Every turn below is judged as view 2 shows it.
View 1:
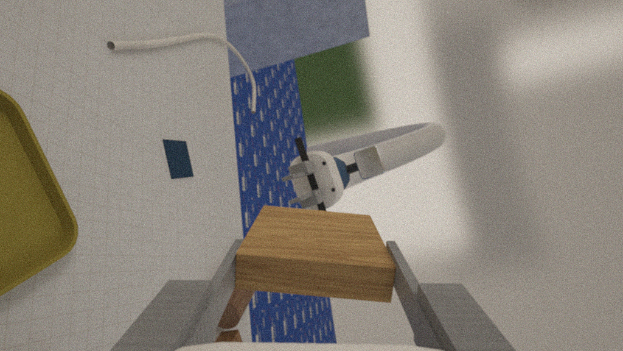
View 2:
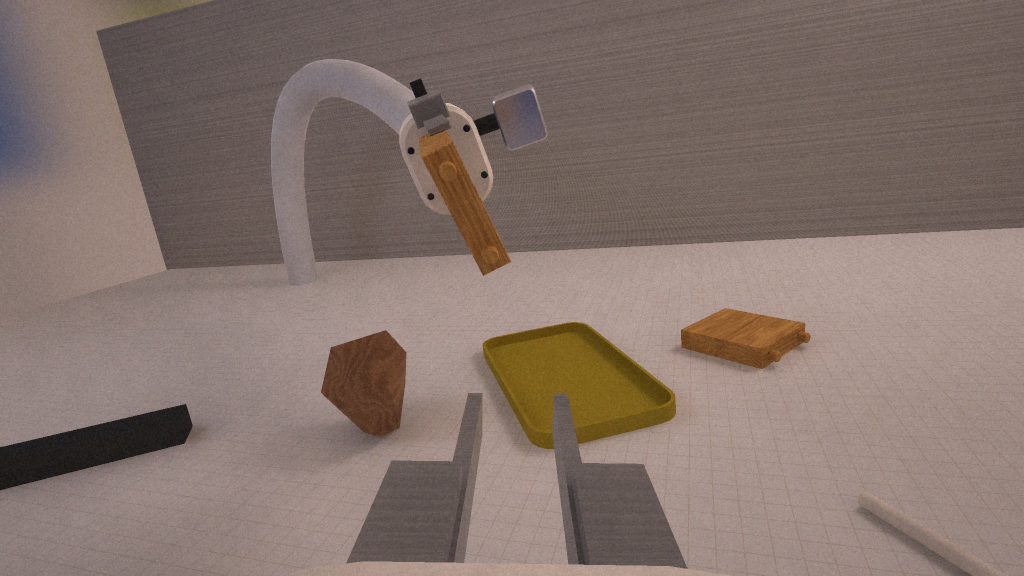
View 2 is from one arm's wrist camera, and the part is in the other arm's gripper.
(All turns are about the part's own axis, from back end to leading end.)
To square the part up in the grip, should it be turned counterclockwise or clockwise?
Clockwise
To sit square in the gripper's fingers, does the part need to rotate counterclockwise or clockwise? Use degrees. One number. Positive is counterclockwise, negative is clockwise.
-4.6
